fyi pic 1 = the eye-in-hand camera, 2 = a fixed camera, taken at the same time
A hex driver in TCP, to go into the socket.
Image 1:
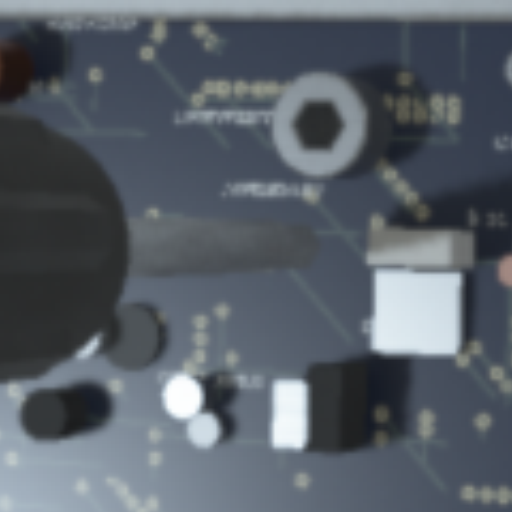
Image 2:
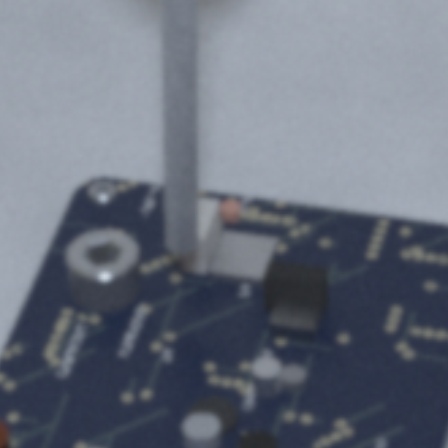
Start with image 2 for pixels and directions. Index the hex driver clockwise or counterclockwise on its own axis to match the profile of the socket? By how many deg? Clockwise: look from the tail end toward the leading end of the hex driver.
Clockwise, 2 degrees
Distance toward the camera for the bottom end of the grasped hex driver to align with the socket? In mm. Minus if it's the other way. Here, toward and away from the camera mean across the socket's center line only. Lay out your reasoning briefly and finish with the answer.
Image 2: leading end at (181,246), socket at (102,252)
Image 1: leading end at (298,246), socket at (317,125)
Let g be the gap along the axis, d the offset away from image 2's camera, and s the offset to the right in image 2
s ≈ 12.6 mm
In image 2 it looks -0.2 mm out along the axis: 0.75 g + 0.66 d - 0.01 s = -0.2
In image 1 it looks 0.4 mm out along the axis: 0.4 g - 0.84 d - 0.37 s = 0.4
Solving: g = 3.7 mm, d = -4.3 mm
=> -4.3
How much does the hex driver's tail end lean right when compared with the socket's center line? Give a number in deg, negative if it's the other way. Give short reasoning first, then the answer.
Leading end at (181,246)
30 mm back along its center line: (180,80)
If it were straight, that would be at (172,96)
The difference has a component of 9.2 px right
At about 6.62 px/mm, that's 9.2 / 6.62 = 1.4 mm
Its tail end leans asin(1.4 / 30) = 3° that way, so its leading end points left
=> +3
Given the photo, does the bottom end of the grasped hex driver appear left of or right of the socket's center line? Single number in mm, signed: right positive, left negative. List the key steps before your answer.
Leading end at (181,246), socket at (102,252)
Gap along the axis ≈ 3.7 mm
Pushed straight in, it lands at (183,264)
Its miss has a component of 79.3 px right
Scale that way ≈ 6.28 px/mm
Offset = 79.3 / 6.28 = 12.6 mm
=> +12.6
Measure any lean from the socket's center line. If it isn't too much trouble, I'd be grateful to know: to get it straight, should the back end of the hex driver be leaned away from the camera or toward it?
Toward
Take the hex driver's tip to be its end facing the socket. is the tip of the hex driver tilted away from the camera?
no
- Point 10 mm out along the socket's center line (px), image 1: (280,120)
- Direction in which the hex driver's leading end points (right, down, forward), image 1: [0.22, 0.00, 0.98]
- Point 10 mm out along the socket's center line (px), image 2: (98,204)
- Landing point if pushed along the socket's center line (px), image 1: (312,246)
